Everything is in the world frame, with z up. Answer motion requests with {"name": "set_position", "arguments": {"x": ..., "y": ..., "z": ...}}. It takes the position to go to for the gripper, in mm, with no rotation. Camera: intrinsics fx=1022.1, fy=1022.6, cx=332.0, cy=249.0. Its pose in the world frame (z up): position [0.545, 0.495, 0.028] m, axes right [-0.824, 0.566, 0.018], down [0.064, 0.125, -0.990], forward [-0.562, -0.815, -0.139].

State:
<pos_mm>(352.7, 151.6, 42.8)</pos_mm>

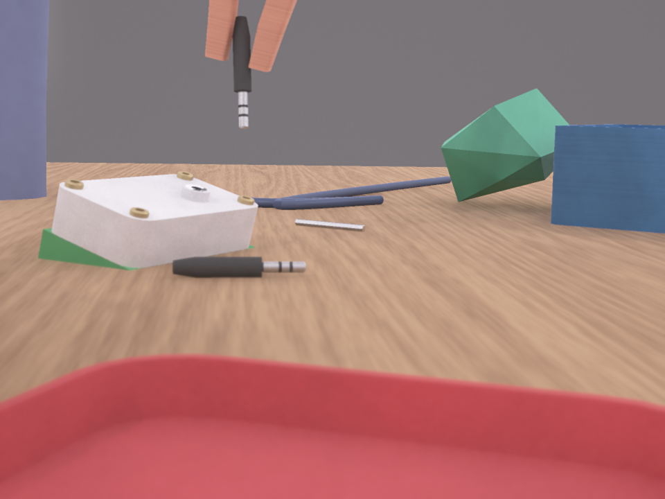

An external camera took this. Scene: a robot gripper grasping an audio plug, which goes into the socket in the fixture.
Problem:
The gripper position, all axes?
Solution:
(352.7, 151.6, 42.8)
